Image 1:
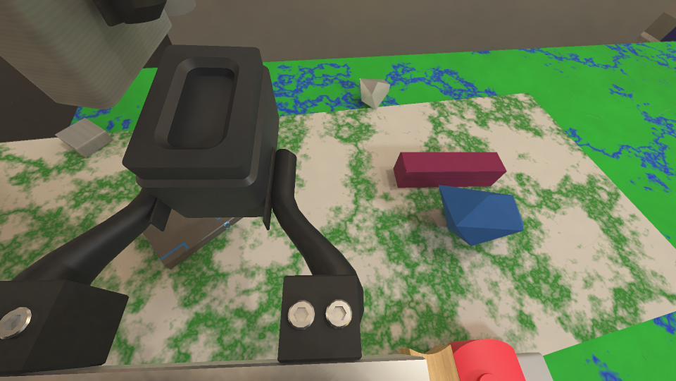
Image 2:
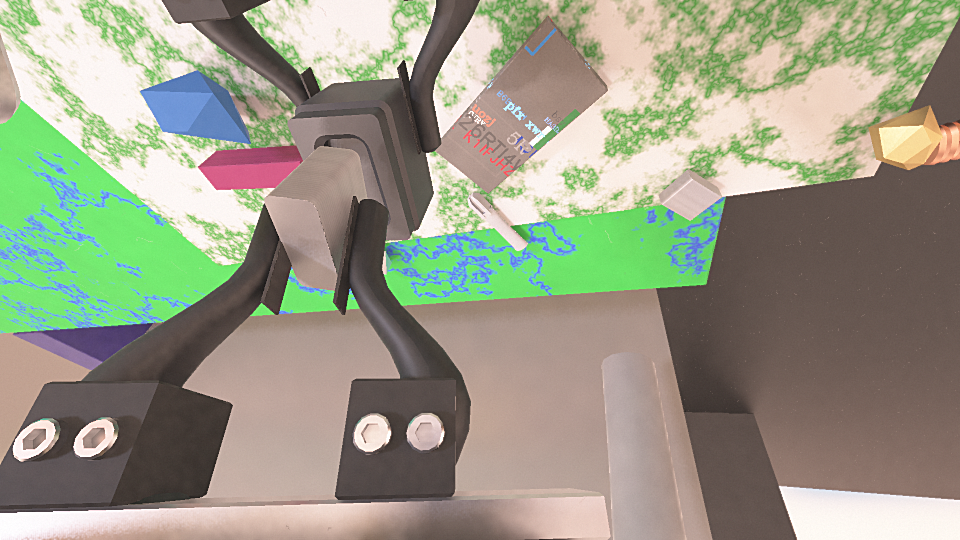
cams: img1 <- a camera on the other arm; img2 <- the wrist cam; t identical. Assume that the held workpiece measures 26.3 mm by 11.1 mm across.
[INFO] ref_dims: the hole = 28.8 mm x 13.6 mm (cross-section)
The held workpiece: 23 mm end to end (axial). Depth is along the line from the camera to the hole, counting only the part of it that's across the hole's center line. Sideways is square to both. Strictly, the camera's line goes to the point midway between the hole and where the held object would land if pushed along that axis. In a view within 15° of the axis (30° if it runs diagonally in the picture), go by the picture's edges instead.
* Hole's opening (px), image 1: (200, 98)
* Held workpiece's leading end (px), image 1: (119, 57)
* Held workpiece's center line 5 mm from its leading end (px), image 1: (100, 31)
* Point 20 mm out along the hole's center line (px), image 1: (157, 22)
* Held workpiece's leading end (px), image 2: (347, 194)
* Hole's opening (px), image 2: (354, 186)
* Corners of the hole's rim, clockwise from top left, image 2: (317, 142), (360, 140), (387, 223), (350, 224)
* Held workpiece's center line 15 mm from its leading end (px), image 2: (321, 228)
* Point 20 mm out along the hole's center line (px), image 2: (327, 221)
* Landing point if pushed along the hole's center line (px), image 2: (369, 165)
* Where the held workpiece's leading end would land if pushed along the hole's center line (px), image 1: (166, 117)

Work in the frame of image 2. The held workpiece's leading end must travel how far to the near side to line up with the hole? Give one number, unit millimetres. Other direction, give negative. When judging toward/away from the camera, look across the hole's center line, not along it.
-10

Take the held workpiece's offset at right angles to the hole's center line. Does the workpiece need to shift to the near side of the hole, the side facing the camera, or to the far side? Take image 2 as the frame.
far

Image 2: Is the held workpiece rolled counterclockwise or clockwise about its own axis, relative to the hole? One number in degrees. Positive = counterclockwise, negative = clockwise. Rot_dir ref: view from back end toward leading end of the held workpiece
-9

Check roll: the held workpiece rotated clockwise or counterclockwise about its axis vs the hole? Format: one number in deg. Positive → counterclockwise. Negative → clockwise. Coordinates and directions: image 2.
-9

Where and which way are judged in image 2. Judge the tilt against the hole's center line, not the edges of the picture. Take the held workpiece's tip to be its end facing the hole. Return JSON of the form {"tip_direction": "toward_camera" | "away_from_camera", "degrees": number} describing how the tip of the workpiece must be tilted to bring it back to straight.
{"tip_direction": "away_from_camera", "degrees": 2}
